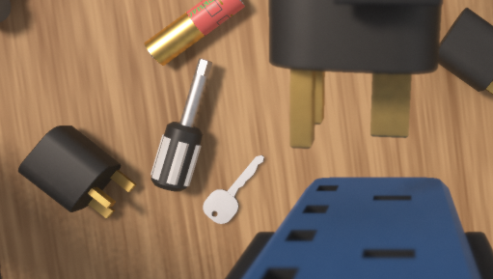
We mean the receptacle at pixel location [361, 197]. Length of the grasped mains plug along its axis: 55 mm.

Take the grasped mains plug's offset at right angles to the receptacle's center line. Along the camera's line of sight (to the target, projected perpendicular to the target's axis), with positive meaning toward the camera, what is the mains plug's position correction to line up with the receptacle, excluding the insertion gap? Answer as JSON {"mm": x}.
{"mm": -16}
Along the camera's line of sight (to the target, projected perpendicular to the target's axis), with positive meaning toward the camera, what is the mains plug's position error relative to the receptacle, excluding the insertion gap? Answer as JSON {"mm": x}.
{"mm": 16}
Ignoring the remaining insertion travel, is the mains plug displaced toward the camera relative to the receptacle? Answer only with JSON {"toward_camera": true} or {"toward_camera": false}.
{"toward_camera": true}
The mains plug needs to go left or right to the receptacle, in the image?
Right
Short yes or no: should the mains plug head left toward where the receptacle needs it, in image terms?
No
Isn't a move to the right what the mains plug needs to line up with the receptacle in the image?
Yes
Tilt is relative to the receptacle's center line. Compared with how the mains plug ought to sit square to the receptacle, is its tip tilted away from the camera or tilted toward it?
Away from the camera
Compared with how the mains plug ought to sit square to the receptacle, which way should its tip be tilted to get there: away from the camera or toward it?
Toward it
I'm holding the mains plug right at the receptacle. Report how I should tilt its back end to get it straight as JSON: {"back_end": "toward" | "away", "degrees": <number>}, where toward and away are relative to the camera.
{"back_end": "away", "degrees": 5.7}
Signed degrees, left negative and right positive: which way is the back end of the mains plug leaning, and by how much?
+2.3°
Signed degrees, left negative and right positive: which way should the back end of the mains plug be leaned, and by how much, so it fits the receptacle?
-2.3°
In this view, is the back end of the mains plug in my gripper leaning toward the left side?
No
